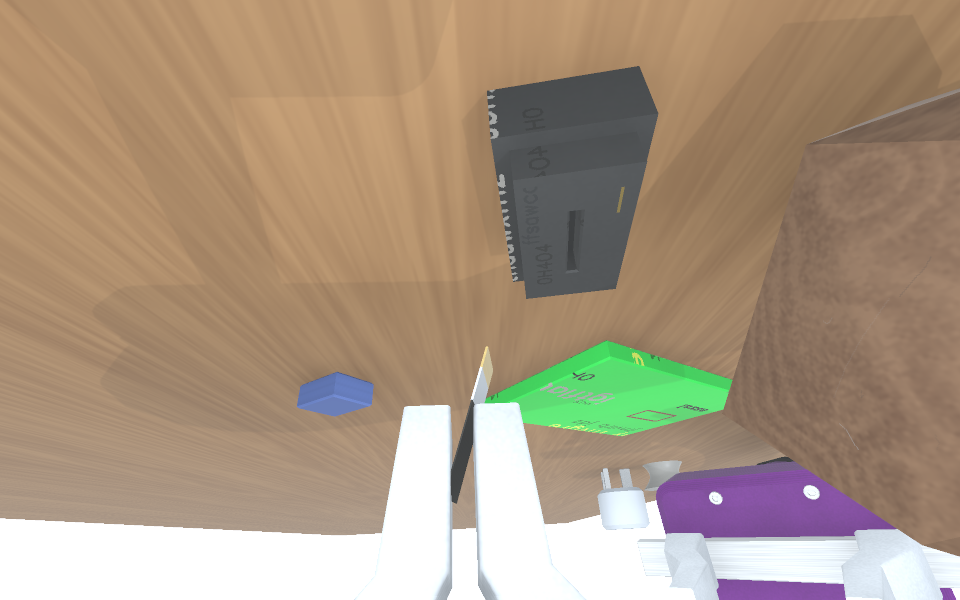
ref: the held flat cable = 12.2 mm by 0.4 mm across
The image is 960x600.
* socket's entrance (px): [573, 244]
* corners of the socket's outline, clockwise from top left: [570, 212], [582, 211], [577, 271], [567, 272]
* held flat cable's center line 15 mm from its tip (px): [468, 436]
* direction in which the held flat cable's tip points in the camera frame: [0.26, -0.85, 0.45]
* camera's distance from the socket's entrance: 5.9 cm
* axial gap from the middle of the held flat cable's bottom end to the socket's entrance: 4.6 mm
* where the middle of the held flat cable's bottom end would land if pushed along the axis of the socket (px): [488, 337]
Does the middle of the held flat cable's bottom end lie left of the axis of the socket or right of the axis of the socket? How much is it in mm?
left, 15.4 mm
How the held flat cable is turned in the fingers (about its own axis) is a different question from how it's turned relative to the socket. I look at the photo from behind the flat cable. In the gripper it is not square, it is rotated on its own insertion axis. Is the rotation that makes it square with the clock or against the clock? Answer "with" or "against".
with
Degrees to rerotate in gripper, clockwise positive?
+8°
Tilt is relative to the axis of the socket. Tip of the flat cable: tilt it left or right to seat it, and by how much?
Left by 18°
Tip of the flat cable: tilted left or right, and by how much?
Right by 18°
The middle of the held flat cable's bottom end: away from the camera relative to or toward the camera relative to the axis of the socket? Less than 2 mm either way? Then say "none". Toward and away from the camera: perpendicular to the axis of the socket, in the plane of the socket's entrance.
away
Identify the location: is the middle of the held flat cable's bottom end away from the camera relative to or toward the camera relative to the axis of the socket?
away
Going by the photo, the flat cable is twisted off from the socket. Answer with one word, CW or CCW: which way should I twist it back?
CCW
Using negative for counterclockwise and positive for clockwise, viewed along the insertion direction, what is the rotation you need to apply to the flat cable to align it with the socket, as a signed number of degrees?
-3°
